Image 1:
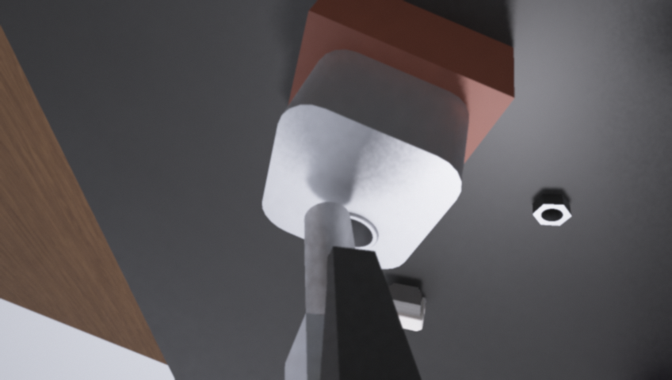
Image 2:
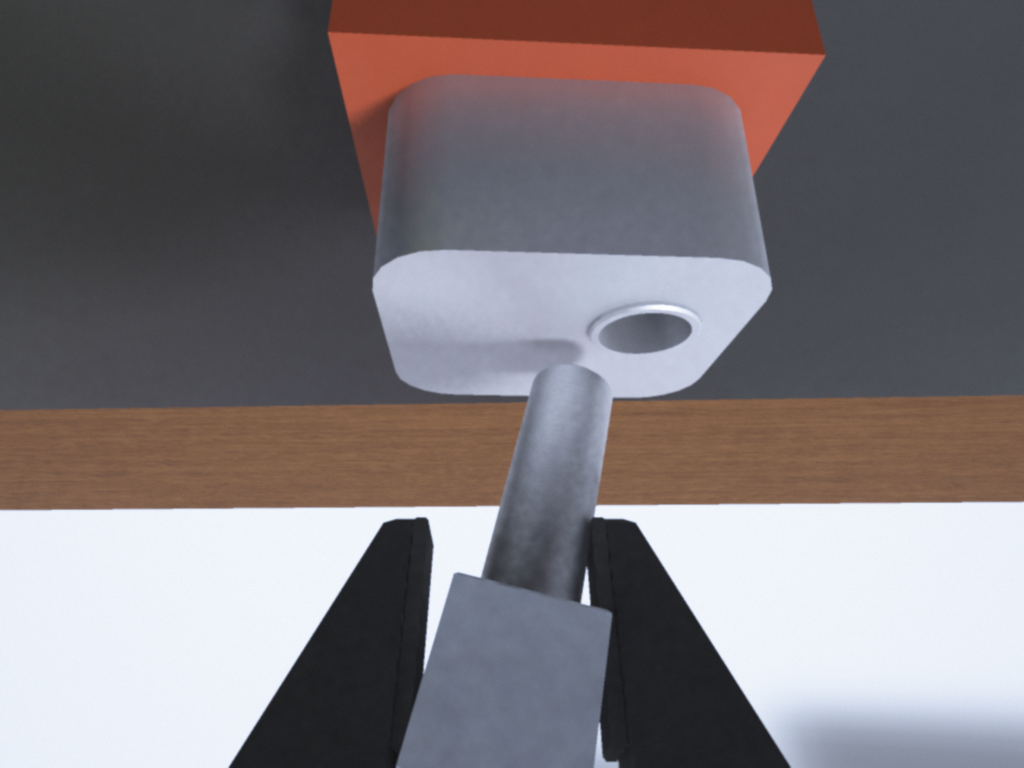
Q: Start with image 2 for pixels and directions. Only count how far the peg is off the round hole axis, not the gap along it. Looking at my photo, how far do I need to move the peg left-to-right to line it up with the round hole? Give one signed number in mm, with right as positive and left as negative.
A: +12.0 mm
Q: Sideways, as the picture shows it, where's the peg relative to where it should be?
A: Too far left
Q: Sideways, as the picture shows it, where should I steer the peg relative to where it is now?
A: Further right
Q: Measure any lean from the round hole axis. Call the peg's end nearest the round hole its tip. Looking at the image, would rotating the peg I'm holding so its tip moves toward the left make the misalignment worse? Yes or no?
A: No
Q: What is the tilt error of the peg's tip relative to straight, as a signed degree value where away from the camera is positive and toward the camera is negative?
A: +21.1°
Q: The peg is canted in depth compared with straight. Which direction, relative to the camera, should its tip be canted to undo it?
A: Toward the camera
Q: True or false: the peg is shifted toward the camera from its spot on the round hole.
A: False
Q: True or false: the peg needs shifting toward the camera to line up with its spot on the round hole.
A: True
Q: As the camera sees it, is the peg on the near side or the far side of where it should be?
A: the far side
